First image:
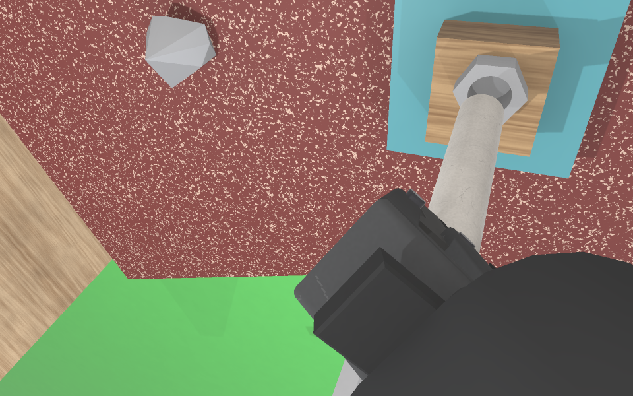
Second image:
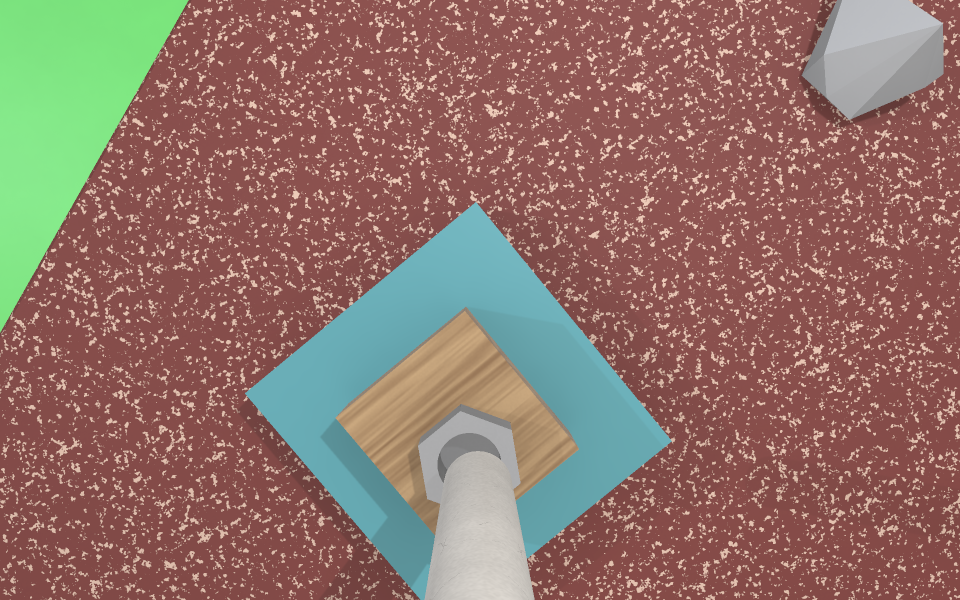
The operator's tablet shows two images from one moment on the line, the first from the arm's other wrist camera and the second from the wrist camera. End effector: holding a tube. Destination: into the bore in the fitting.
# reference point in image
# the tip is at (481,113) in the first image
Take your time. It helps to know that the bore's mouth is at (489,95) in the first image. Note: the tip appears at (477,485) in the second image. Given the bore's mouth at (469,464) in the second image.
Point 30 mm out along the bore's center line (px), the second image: (468,496)
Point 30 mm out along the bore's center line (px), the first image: (483,128)
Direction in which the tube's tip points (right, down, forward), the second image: [-0.01, -0.01, 1.00]
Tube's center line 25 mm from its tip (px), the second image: (478,512)
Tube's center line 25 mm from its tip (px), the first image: (473,146)
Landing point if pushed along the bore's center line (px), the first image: (485,92)
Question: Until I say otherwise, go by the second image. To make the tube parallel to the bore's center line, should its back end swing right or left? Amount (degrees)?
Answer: 0 deg
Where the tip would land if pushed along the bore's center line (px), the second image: (477,464)
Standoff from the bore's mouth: 20.7 mm
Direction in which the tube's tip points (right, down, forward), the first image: [0.36, -0.62, 0.70]
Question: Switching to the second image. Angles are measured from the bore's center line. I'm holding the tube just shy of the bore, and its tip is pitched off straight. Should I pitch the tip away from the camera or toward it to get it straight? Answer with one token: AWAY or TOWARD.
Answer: TOWARD
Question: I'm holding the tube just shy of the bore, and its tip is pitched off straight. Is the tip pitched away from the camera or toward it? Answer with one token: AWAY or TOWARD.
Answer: AWAY
